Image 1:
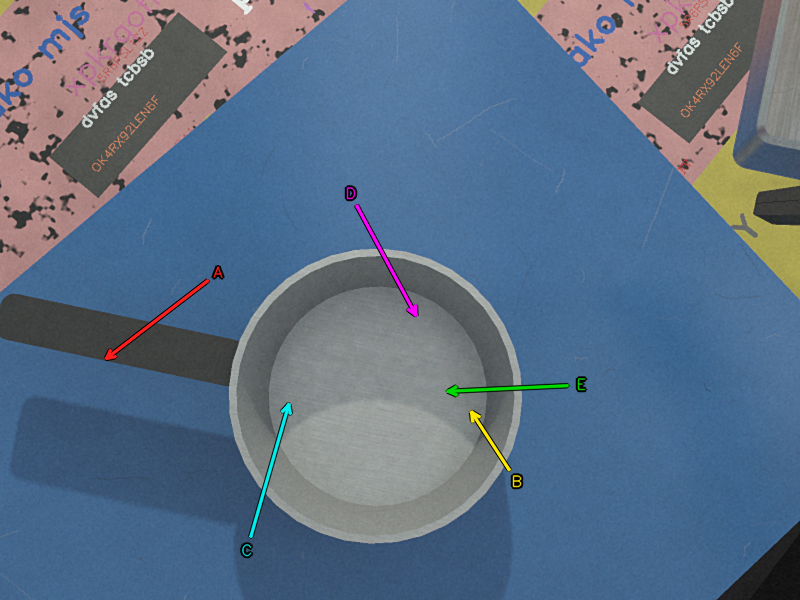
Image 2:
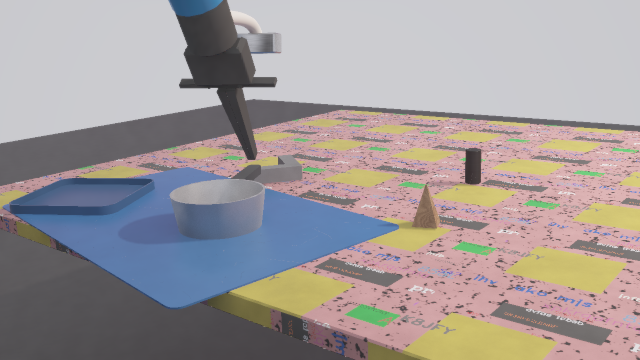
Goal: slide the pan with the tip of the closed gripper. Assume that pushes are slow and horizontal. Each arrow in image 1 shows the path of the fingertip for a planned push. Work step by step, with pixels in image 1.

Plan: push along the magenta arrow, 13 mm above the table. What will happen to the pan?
Center of mass: (361, 390)
Path: (356, 205) to (415, 314)
Looking along the push, its line passes 42 mm left of the center of mass.
Pushing on the left turns it clockwise.
Answer: It slides, and turns clockwise by about 25° (seen from above).
